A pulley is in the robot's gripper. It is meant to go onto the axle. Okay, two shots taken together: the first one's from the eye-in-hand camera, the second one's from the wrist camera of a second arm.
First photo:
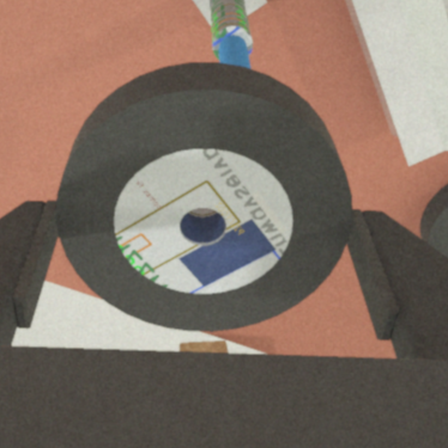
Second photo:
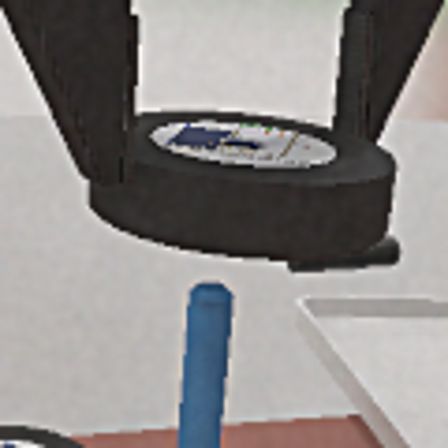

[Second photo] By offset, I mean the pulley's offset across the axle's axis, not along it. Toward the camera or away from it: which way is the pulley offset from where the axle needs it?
Away
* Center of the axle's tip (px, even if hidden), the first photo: [245, 144]
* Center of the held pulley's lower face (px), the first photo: [202, 189]
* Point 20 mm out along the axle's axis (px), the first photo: [252, 200]
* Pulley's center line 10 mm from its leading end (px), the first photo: [202, 219]
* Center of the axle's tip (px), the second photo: [211, 286]
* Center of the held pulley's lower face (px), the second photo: [238, 212]
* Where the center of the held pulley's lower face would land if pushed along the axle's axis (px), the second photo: [233, 271]
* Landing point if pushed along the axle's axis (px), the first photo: [202, 160]
